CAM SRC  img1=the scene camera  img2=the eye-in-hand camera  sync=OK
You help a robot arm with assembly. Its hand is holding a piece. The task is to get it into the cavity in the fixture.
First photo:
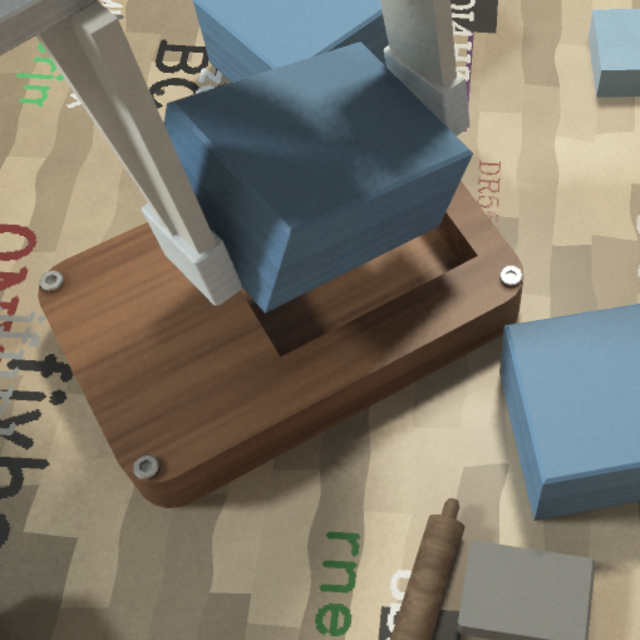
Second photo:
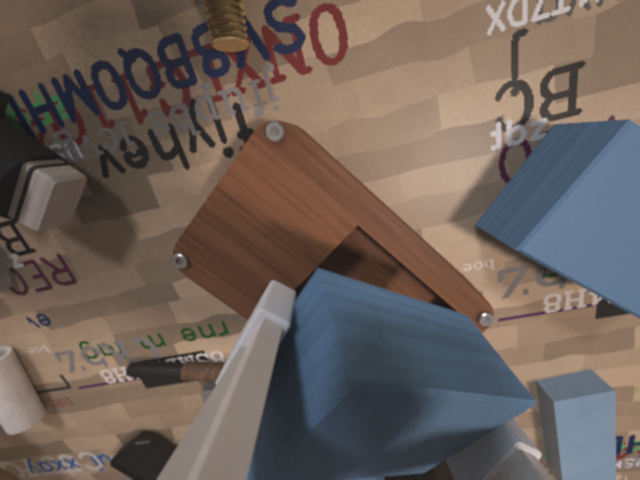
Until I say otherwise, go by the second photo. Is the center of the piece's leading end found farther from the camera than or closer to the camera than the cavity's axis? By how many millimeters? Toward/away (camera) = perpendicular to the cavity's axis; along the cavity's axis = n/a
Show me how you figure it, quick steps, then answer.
The second photo: leading end at (361, 338), cavity at (373, 311)
The first photo: leading end at (302, 210), cavity at (341, 243)
Let g be the gap along the axis, d the offset away from the second photo's camera, and s the offset to the right in the second photo
s ≈ -5.8 mm
In the second photo it looks 7.6 mm out along the axis: 0.59 g + 0.81 d + 0.03 s = 7.6
In the first photo it looks 9.7 mm out along the axis: 0.55 g - 0.24 d + 0.8 s = 9.7
Solving: g = 23.0 mm, d = -7.1 mm
Final answer: Closer, 7.1 mm
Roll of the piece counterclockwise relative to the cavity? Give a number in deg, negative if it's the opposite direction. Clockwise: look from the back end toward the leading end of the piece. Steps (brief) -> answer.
Across its leading end, its midline runs from (328, 374) to (401, 295)
Matched to the cavity, that would run from (319, 372) to (410, 299)
So it's rolled about 11° counterclockwise
Final answer: +11
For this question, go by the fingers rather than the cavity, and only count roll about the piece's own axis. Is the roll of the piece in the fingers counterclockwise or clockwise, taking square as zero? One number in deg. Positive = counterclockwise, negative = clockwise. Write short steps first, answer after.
Across its leading end, its midline runs from (328, 374) to (401, 295)
Square in the fingers, that would run from (328, 374) to (401, 295)
So it's rolled about 0°
Final answer: 0
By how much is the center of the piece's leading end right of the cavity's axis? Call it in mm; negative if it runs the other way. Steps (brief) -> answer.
Leading end at (361, 338), cavity at (373, 311)
Gap along the axis ≈ 22.8 mm
Pushed straight in, it lands at (356, 299)
Its miss has a component of 14.5 px left
Scale that way ≈ 2.49 px/mm
Offset = 14.5 / 2.49 = 5.8 mm
Final answer: -5.8
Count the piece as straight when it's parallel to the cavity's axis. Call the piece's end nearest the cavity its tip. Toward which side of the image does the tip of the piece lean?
Left
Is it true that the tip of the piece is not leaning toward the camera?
No
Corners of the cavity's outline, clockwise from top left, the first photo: (204, 231), (395, 142), (478, 255), (280, 357)
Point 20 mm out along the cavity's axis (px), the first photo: (334, 200)
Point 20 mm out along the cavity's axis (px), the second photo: (380, 347)
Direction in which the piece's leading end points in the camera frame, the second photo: [-0.20, -0.57, 0.80]
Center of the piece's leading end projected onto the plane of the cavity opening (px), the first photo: (312, 258)
